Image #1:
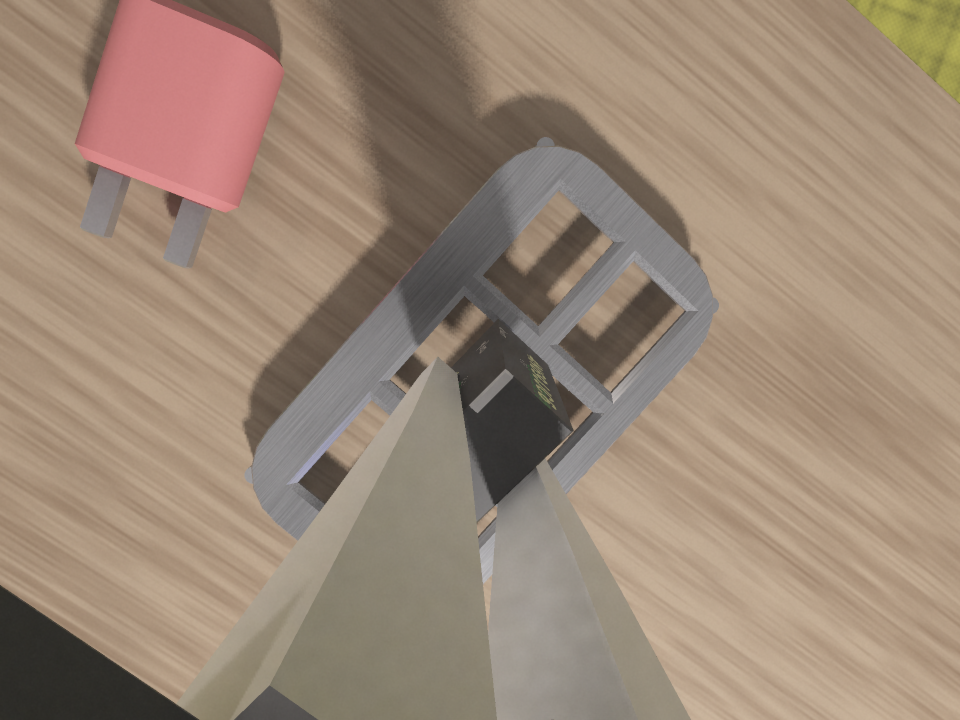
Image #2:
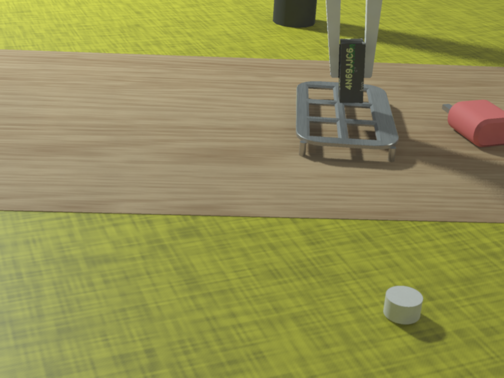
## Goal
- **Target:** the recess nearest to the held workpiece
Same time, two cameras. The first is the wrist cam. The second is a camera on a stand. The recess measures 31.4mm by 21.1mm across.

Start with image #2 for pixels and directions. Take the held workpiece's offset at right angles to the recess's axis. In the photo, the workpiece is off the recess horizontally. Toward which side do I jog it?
The right side

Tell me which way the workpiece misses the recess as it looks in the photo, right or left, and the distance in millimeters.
Left, 7.4 millimeters

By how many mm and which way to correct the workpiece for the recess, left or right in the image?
7.4 mm right

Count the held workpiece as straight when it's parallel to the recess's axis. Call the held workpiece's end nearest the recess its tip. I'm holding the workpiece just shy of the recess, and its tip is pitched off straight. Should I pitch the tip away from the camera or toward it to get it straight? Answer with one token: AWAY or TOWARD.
AWAY

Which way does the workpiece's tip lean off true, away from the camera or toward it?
Toward

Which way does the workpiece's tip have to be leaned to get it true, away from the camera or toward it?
Away

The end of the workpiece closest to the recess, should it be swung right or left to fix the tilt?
It should be swung left.

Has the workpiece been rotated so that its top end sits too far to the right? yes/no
no

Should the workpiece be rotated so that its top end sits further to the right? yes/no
yes

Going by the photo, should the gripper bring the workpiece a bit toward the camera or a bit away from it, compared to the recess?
A bit away from the camera, 3.8 mm.

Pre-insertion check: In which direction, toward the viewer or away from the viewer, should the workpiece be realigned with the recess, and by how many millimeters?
Away from the viewer, 3.8 mm

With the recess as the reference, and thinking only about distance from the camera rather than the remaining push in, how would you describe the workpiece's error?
Closer to the camera than the target
